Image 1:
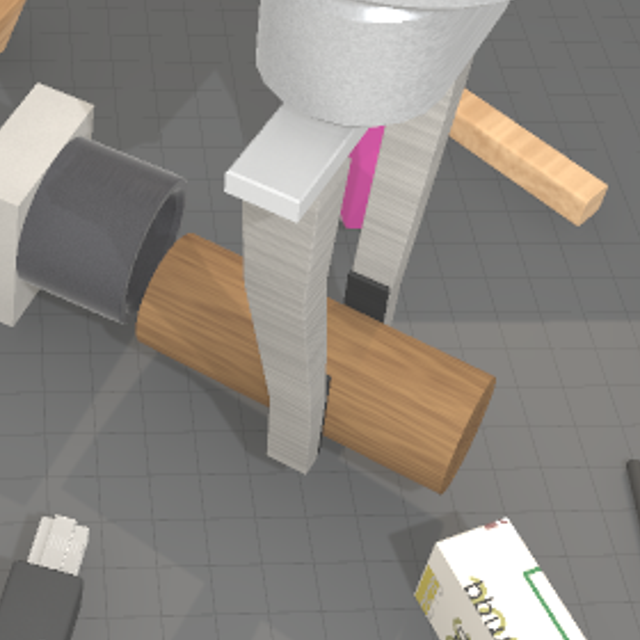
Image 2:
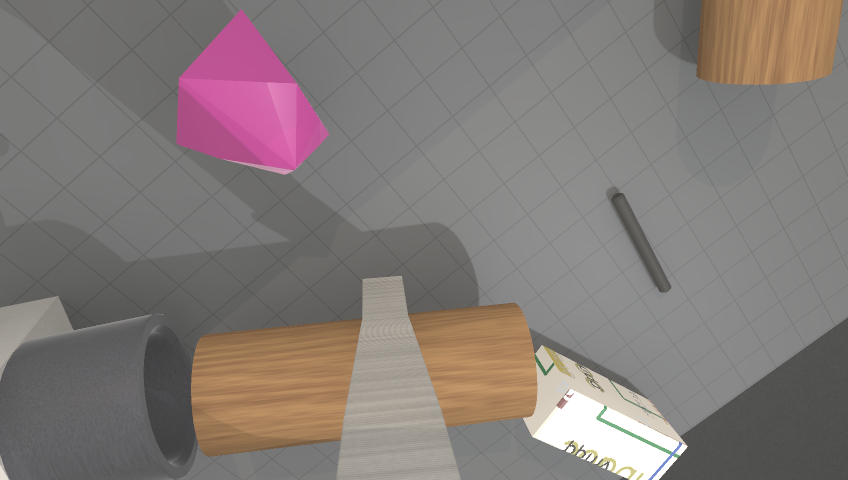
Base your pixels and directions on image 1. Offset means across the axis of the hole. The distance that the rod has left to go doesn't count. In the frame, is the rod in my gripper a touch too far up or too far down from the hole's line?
down
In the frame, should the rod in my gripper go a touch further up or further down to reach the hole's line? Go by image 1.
up
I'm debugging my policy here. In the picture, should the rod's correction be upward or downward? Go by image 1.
Upward
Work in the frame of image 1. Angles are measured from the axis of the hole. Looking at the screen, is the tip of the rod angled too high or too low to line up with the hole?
Too high
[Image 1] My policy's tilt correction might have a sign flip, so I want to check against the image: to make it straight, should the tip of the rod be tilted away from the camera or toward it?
The tip should be tilted toward the camera.
